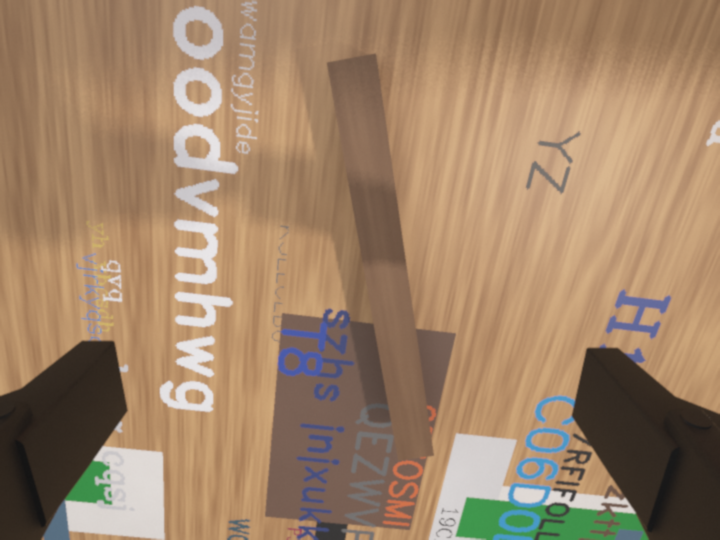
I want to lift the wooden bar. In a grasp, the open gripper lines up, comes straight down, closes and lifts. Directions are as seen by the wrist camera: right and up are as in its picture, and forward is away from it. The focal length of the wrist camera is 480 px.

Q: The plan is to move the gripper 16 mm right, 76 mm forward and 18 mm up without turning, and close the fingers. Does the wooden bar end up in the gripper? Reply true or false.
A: false

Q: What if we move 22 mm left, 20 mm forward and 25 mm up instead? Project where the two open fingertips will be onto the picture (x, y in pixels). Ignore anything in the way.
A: (77, 269) and (467, 275)

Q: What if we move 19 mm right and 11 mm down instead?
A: (204, 426) and (660, 431)

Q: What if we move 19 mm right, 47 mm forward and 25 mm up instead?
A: (251, 269) and (572, 274)
